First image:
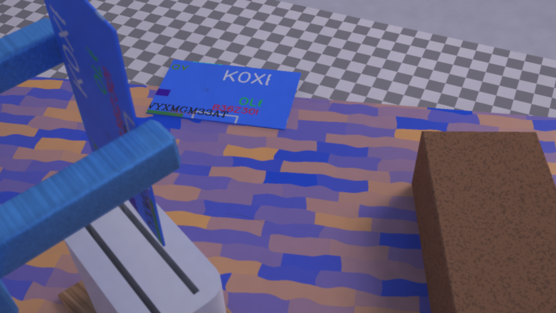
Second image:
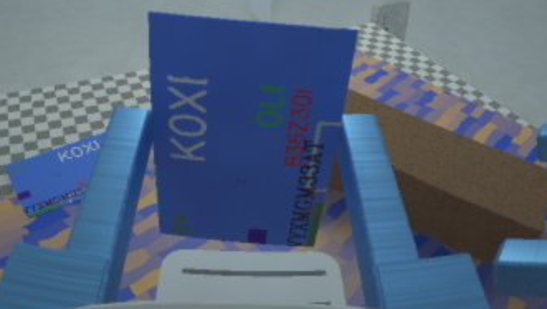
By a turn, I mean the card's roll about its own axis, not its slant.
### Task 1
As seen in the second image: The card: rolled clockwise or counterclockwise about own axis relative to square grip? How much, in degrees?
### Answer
2.8° clockwise
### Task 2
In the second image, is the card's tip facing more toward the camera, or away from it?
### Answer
Away
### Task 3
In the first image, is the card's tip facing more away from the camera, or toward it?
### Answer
Away
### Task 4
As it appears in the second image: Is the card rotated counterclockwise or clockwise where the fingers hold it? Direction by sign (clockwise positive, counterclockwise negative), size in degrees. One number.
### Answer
+2.8
